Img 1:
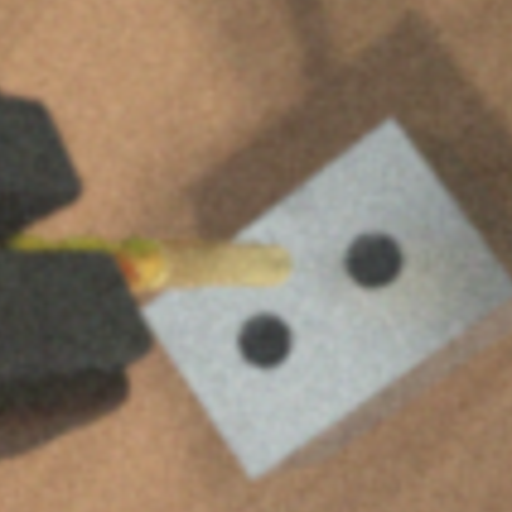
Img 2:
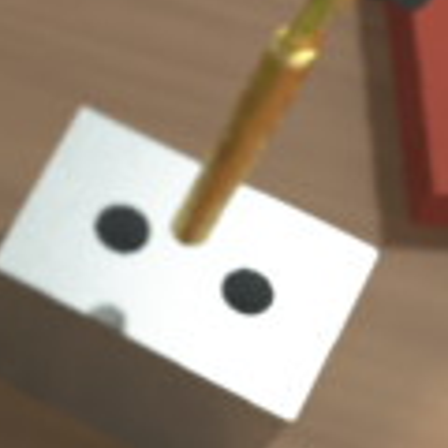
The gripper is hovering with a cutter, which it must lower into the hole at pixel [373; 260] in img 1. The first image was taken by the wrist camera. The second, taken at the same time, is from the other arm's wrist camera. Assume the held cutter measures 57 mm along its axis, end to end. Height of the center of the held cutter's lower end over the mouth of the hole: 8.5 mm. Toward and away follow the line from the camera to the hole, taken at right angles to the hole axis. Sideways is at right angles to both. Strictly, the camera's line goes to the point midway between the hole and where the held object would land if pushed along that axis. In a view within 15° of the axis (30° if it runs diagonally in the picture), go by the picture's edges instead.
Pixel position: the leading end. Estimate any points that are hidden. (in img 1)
(273, 264)
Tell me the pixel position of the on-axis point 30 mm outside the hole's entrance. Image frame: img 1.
(237, 247)
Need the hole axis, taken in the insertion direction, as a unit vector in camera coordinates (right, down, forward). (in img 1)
[0.45, 0.02, 0.89]
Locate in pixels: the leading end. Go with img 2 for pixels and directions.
(188, 232)
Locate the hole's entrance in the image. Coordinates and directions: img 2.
(122, 229)
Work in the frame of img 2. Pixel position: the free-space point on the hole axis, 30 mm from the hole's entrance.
(229, 28)
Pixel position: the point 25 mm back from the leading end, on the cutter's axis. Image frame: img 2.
(293, 49)
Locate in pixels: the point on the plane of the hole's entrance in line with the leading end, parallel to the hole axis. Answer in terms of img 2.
(160, 280)
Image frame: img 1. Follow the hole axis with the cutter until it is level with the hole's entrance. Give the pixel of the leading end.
(308, 267)
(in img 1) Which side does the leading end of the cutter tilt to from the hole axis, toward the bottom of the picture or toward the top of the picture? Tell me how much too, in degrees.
up, 1.3°
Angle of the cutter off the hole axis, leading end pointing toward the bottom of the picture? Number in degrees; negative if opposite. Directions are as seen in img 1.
-1.3
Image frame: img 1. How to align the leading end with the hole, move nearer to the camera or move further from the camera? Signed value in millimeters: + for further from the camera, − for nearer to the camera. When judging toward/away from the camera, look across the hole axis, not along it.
-5
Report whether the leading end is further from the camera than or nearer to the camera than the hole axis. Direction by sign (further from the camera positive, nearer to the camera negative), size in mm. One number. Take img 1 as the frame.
5
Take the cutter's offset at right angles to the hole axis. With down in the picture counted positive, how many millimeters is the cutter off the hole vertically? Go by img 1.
1 mm
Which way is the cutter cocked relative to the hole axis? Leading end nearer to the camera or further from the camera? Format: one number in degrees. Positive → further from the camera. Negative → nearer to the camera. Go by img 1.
1.6
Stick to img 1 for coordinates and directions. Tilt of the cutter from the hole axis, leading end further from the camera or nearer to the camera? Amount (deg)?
further, 1.6°
